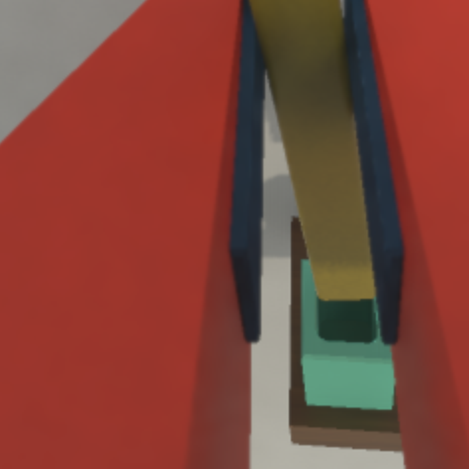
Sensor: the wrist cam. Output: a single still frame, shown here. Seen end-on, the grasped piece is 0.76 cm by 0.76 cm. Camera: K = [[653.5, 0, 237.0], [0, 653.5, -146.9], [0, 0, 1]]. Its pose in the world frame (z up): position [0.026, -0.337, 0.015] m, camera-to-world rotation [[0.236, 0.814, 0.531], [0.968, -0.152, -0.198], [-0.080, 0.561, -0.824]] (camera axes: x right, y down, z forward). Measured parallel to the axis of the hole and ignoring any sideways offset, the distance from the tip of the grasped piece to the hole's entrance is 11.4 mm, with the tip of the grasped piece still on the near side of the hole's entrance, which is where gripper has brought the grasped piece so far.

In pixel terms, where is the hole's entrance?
[345, 307]
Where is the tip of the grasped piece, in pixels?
[344, 266]
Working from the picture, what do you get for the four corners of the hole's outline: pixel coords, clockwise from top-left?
[316, 274], [372, 276], [378, 343], [317, 339]
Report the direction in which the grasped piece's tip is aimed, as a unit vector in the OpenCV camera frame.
[0.17, 0.84, 0.52]
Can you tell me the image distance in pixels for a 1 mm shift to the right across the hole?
7.4
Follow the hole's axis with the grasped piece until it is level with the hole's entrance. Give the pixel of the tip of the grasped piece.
[345, 306]
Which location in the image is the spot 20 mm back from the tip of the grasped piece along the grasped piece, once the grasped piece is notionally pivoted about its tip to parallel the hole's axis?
[343, 181]
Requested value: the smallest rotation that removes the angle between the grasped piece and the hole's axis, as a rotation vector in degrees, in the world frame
[0, 1, -5]
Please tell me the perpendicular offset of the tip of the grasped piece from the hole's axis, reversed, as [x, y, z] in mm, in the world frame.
[0.0, 0.1, 0.2]
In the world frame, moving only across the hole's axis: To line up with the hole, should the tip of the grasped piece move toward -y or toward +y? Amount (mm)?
0 mm
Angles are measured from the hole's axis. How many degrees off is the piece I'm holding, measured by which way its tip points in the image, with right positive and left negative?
5°
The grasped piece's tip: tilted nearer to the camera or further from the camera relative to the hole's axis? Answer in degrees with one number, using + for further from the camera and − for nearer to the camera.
-1
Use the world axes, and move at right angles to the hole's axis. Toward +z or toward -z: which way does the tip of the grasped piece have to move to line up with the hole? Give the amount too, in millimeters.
0 mm
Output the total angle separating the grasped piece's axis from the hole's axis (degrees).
5
